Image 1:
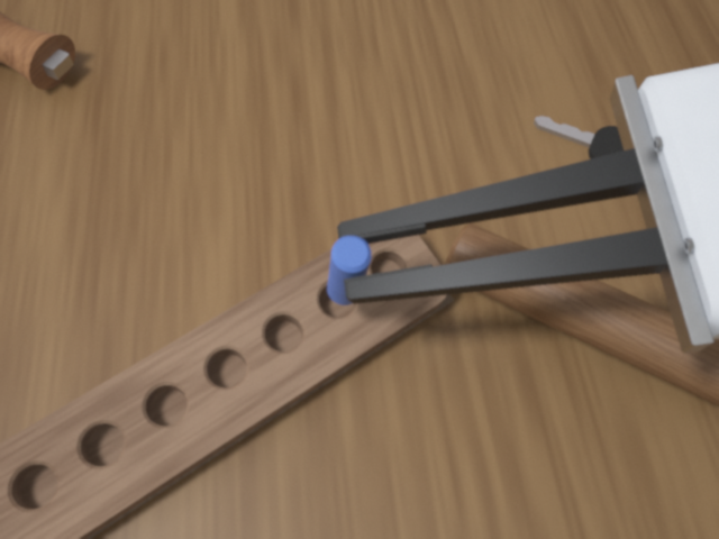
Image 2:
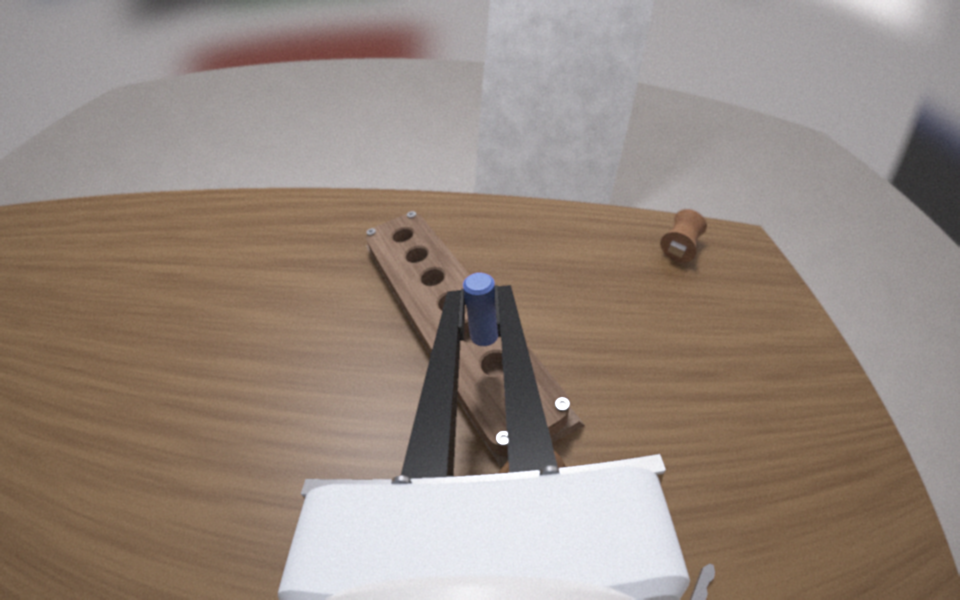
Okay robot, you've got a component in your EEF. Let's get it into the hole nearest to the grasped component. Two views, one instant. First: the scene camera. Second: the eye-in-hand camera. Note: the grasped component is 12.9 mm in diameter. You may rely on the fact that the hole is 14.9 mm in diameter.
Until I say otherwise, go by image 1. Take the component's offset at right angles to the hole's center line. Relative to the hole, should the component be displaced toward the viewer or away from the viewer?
Away from the viewer
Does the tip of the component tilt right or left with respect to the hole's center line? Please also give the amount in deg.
3° right
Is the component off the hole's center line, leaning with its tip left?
No
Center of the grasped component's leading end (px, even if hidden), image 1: (344, 289)
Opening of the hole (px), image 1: (338, 298)
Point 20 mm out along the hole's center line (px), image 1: (343, 282)
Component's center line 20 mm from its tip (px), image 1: (348, 269)
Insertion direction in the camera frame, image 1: [-0.12, 0.35, 0.93]
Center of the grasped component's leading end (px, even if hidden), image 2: (484, 337)
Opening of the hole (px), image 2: (495, 363)
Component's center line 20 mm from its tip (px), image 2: (481, 307)
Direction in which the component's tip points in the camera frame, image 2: [0.08, 0.70, 0.71]
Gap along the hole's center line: 21.3 mm
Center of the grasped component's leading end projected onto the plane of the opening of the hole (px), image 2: (488, 363)
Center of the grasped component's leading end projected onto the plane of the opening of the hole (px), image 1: (338, 306)
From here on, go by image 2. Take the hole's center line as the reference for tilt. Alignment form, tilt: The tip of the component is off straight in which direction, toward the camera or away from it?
The tip is off straight by 2° toward the camera.
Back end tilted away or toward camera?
away
